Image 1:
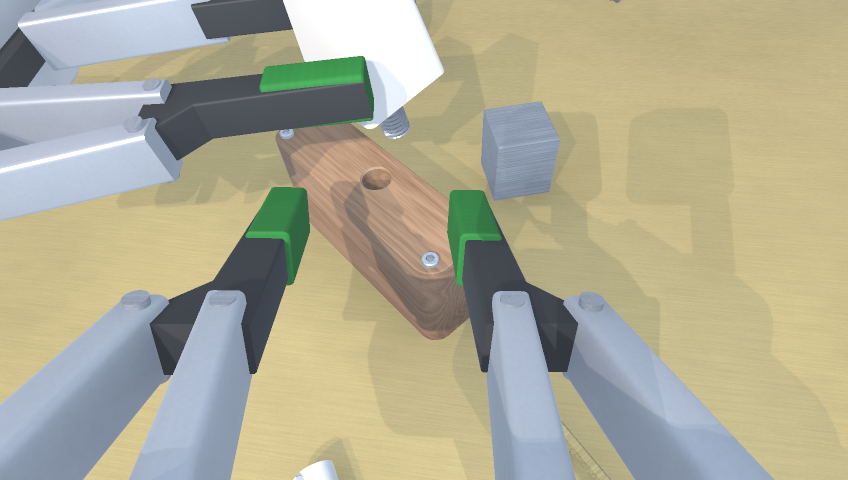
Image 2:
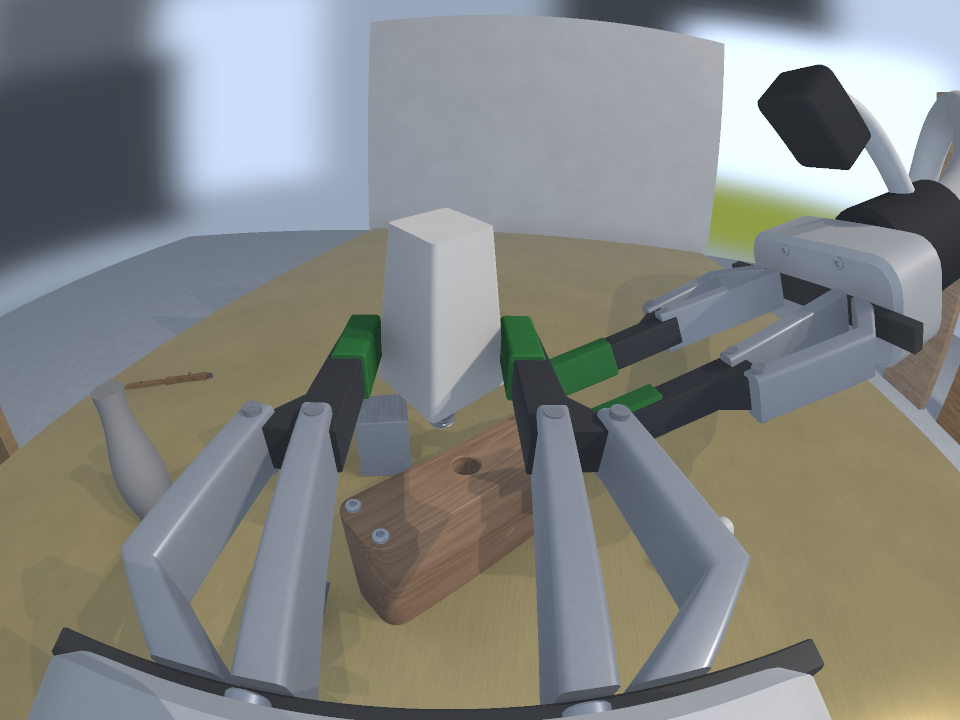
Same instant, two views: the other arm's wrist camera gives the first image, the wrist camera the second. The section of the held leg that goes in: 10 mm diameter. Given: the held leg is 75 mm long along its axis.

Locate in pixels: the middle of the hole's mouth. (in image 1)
(376, 178)
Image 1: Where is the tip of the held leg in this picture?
(397, 129)
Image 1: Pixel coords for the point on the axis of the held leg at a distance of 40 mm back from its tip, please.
(356, 27)
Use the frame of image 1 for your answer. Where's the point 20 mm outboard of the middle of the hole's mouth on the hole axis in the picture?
(368, 135)
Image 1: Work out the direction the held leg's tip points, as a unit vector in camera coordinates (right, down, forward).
[0.25, 0.58, 0.78]
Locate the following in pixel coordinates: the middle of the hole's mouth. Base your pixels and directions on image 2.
(465, 464)
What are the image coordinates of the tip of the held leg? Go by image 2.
(441, 419)
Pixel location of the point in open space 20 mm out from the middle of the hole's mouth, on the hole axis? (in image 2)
(466, 420)
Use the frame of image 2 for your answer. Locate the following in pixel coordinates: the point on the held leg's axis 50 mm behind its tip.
(440, 300)
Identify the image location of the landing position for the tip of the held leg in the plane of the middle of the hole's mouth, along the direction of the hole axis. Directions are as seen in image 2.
(442, 450)
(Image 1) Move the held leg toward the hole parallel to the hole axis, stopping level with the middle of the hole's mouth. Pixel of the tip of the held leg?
(400, 159)
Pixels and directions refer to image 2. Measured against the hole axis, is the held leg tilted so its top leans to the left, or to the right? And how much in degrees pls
0°
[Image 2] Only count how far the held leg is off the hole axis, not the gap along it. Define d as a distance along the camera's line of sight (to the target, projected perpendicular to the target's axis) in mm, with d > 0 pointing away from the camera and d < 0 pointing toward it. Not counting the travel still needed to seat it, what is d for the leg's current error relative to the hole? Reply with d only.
9.0
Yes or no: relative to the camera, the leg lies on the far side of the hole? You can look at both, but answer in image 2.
Yes
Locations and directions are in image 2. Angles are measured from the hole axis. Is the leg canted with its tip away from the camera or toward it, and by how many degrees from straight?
Tip away from the camera, 12°
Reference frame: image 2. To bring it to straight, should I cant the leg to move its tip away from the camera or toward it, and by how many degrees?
Tip toward the camera, 12°
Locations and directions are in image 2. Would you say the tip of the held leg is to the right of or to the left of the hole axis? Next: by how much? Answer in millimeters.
left, 8.9 mm
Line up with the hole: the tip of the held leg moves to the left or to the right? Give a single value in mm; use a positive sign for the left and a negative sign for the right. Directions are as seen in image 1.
+10.0
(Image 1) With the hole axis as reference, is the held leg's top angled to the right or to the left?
left
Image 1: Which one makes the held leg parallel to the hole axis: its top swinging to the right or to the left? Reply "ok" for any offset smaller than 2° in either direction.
right
